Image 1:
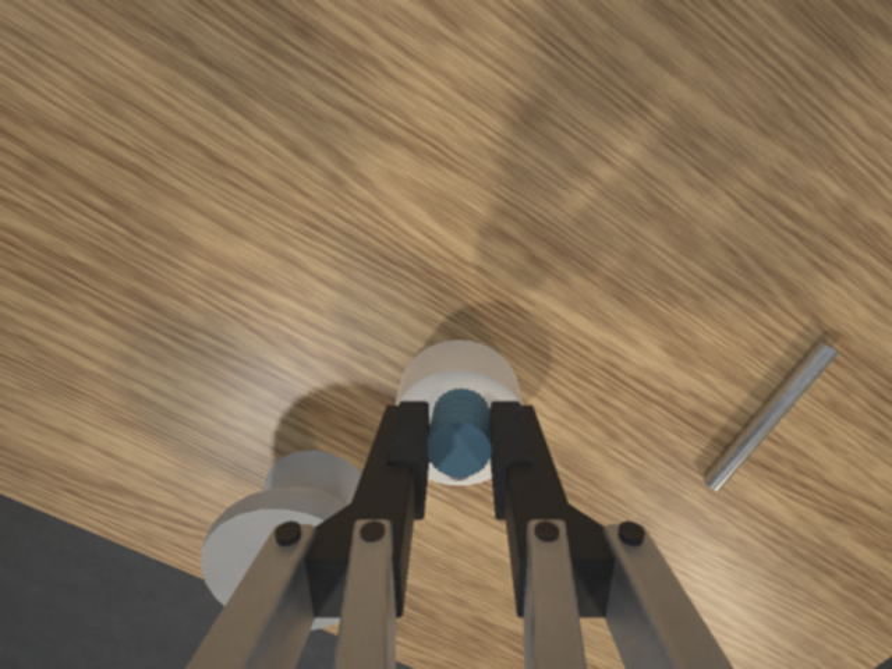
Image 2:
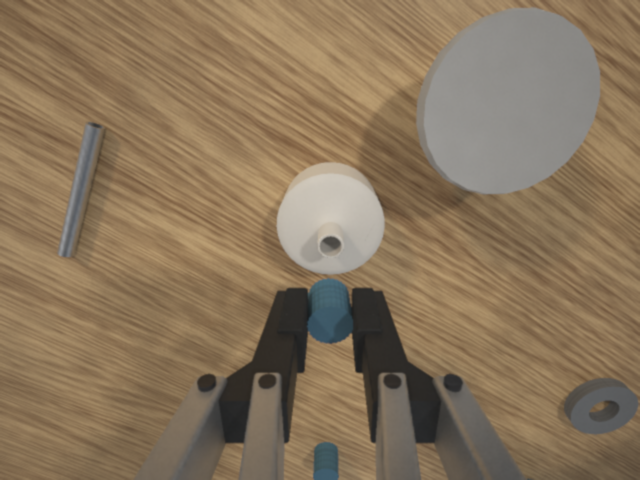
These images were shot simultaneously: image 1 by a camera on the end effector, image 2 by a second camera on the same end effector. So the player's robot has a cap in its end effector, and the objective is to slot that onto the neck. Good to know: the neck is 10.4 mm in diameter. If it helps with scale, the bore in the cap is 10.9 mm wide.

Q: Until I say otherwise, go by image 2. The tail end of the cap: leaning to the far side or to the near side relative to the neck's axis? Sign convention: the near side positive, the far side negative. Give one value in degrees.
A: -2
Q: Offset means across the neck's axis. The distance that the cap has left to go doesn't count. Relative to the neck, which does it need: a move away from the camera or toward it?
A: toward
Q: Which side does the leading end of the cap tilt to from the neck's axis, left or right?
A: Left
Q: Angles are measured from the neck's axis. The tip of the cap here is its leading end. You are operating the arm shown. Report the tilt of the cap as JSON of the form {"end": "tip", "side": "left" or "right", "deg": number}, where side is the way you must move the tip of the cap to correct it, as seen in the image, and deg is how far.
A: {"end": "tip", "side": "right", "deg": 2}
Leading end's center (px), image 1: (461,413)
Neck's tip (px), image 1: (458,469)
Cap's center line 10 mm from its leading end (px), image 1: (460,432)
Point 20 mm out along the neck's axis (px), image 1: (458,517)
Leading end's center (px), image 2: (328,296)
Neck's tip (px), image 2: (330,246)
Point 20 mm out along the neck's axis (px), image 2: (330,270)
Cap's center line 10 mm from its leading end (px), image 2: (329,311)
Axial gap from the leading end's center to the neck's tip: 2 mm
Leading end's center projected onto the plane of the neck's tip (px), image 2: (328,293)
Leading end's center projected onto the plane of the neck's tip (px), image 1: (461,410)
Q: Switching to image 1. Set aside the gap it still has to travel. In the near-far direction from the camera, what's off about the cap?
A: It's too near the camera.
